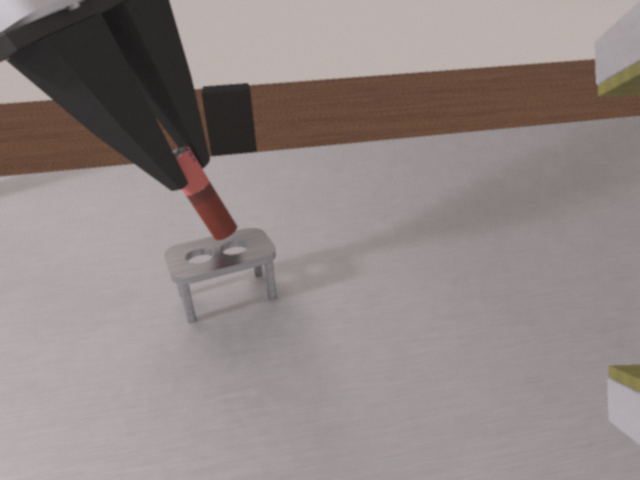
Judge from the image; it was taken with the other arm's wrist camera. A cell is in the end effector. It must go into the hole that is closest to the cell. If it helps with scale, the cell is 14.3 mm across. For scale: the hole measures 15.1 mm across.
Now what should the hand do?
Tilt the cell's tail end 21° right, pivoting on its bottom. Shift the cell 3.0 mm right and 4.8 mm towards the camera. Then slide it straight in.
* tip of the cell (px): (226, 232)
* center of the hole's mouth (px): (234, 247)
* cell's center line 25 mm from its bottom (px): (202, 195)
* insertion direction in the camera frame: [0.04, 0.87, 0.50]
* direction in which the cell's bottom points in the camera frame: [0.39, 0.77, 0.51]
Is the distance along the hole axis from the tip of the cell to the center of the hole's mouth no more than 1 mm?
no
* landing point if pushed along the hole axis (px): (227, 243)
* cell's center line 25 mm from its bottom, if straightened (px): (219, 190)
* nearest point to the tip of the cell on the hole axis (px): (232, 235)
